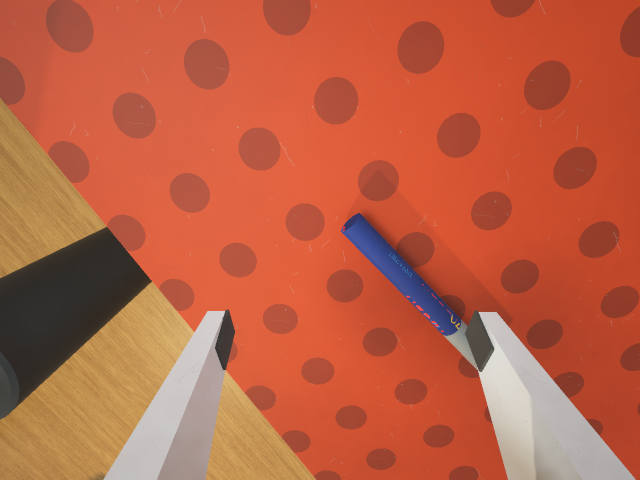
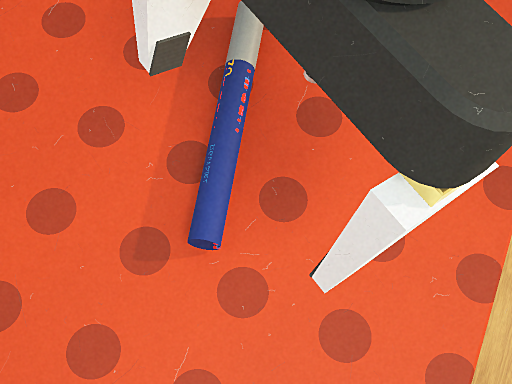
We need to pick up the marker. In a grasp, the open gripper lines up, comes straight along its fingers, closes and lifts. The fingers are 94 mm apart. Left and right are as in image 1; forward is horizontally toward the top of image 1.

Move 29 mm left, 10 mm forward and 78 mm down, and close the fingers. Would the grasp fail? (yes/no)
yes

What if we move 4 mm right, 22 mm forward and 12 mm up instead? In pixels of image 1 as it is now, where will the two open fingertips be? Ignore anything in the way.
(229, 286) and (504, 287)

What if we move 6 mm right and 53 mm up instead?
(202, 437) and (580, 441)
